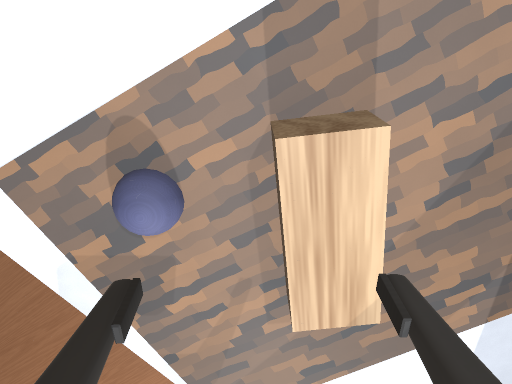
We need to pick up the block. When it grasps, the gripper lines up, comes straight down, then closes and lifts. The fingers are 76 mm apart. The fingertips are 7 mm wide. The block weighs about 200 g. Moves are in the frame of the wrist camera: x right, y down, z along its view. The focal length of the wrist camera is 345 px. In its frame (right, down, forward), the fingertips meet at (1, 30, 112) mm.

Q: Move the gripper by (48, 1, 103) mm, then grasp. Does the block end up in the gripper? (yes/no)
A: yes

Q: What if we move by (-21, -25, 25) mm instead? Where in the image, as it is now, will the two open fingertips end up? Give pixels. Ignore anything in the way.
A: (110, 204) and (302, 201)

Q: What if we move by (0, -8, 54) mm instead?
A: (179, 238) and (337, 235)

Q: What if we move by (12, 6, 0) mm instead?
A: (180, 303) and (414, 299)

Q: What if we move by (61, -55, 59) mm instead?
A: (306, 142) and (458, 140)

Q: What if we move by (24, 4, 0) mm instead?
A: (217, 296) and (450, 292)

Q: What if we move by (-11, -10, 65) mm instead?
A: (163, 230) and (311, 228)
